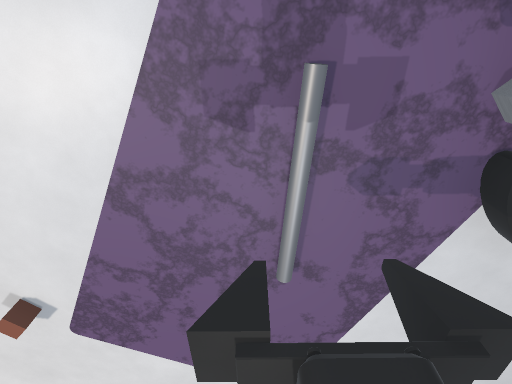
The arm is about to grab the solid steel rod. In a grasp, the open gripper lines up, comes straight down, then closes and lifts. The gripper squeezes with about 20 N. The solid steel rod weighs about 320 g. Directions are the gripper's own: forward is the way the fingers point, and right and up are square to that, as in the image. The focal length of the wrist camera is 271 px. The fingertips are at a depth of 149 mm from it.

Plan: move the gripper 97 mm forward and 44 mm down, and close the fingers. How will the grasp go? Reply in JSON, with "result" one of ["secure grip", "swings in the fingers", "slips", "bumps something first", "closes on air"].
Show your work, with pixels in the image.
Open fingertips: (261, 226) and (329, 225)
Their height above the table: 5 mm
Way in: clear.
The fingers overlap it by 11 mm from their tips.
Width at the pads: 16 mm
Once gripped, the pads press on it head-on.
Weight: about 320 g
Center of mass: (296, 192), 38 mm horizontally from the middle of where it's gripped
The pads can hold that.
Answer: {"result": "secure grip"}

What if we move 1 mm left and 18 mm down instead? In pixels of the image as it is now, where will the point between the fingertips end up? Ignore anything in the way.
(318, 287)

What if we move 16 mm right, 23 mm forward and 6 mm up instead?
(343, 229)
